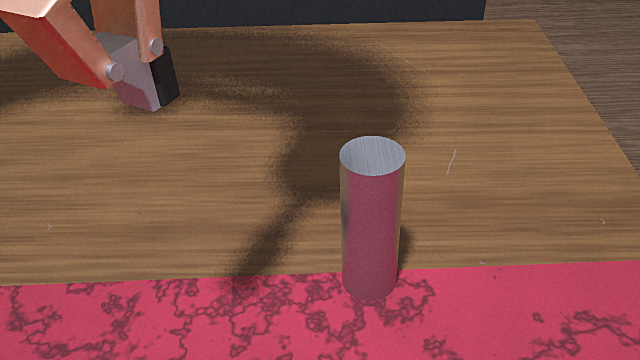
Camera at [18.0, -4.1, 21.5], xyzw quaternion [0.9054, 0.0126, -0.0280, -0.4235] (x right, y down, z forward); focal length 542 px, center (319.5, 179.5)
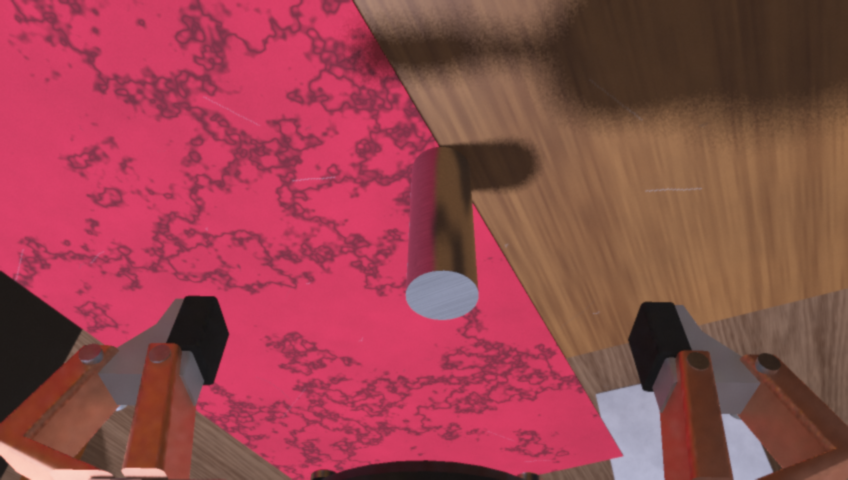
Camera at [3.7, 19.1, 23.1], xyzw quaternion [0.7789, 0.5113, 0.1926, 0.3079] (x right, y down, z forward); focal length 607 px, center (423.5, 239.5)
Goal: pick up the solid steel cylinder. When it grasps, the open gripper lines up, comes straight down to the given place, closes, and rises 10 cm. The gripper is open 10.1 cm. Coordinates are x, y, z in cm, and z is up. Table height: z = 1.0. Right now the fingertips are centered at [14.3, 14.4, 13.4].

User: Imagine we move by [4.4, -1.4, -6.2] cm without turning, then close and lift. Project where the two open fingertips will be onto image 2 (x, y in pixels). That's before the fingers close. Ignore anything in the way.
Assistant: [307, 268] and [578, 272]

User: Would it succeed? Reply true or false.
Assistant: true
